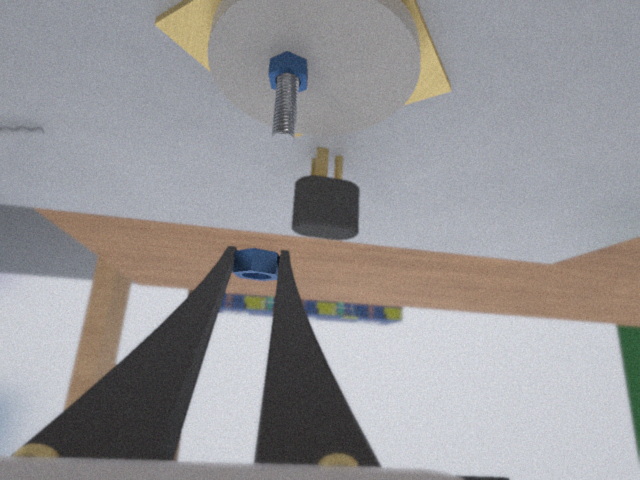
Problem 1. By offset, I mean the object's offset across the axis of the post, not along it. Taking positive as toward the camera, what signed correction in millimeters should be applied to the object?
+2 mm
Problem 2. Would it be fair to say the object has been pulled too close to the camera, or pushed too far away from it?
pushed
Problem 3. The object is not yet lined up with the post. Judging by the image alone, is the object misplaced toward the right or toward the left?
Toward the left
